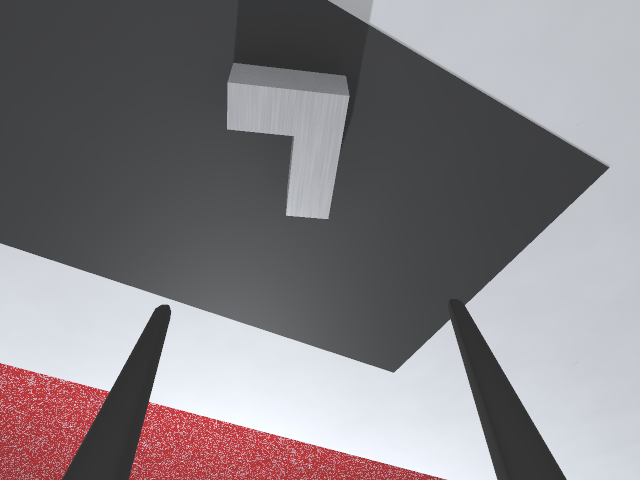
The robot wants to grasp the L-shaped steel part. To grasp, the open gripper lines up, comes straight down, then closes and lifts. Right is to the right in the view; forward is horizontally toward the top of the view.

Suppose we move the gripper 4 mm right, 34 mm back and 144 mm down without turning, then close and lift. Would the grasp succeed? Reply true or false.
false

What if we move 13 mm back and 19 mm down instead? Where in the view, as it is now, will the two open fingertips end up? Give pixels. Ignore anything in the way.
(190, 294) and (428, 289)

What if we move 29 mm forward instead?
(147, 226) and (467, 220)
